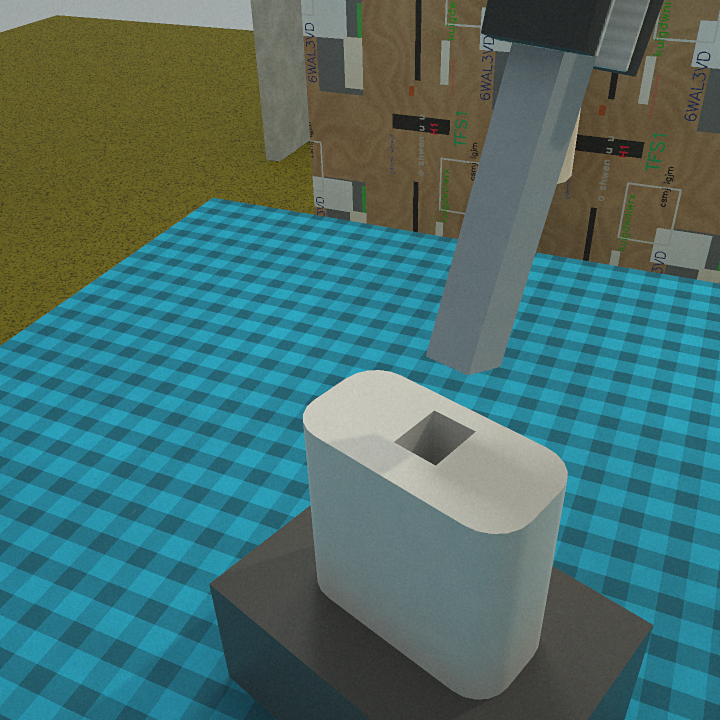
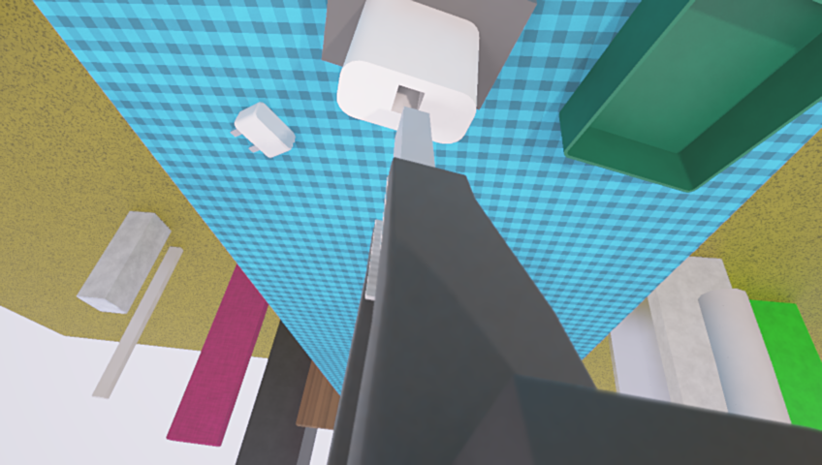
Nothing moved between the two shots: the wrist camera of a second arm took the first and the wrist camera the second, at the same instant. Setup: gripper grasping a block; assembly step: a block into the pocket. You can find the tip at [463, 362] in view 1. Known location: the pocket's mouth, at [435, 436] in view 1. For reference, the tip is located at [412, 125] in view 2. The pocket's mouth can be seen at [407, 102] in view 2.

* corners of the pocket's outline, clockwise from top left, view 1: [393, 442], [434, 410], [475, 431], [435, 465]
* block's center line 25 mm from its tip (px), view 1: [492, 261]
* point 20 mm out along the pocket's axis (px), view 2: [402, 129]
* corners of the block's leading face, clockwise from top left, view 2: [403, 105], [429, 112], [420, 144], [395, 137]
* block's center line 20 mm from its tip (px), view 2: [412, 142]
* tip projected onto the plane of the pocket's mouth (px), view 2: [417, 95]
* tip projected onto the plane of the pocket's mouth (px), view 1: [459, 431]
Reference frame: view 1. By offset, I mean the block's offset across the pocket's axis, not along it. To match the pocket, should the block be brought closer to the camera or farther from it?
Closer
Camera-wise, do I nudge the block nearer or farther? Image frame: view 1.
nearer
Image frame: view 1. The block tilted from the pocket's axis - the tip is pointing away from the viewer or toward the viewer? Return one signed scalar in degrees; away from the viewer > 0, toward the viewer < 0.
-18
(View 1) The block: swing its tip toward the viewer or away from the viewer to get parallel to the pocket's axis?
away
